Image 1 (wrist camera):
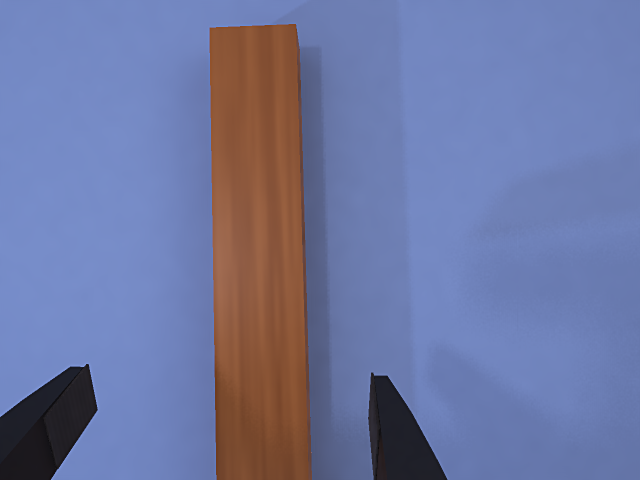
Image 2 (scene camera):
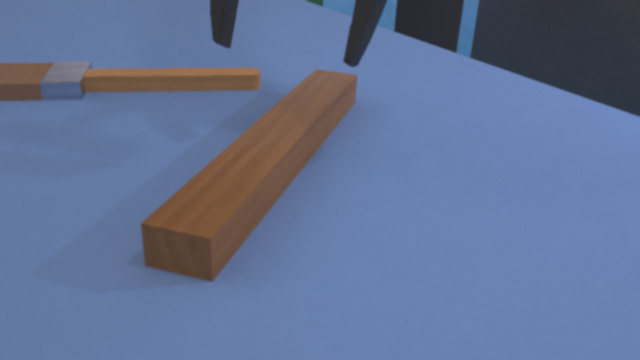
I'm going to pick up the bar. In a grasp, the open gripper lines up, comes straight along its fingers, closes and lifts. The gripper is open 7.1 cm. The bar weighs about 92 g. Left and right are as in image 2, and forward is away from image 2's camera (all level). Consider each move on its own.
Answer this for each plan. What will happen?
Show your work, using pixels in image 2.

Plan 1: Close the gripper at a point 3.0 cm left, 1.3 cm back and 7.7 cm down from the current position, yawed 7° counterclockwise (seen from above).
Open fingertips: [170, 182] and [287, 200]
Their height above the table: -1.4 cm
Way in: a finger hits the bar at [301, 127].
Answer: A finger hits the bar on the way in.

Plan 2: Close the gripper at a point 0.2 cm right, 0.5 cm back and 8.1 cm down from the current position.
Open fingertips: [229, 180] and [340, 204]
Their height above the table: -1.8 cm
Way in: a finger hits the table at [240, 143].
Answer: A finger hits the table on the way in.

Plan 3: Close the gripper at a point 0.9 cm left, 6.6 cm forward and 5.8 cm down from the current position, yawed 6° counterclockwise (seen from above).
Open fingertips: [225, 104] and [325, 118]
Their height above the table: 0.5 cm
Way in: a finger hits the bar at [332, 88].
Answer: A finger hits the bar on the way in.
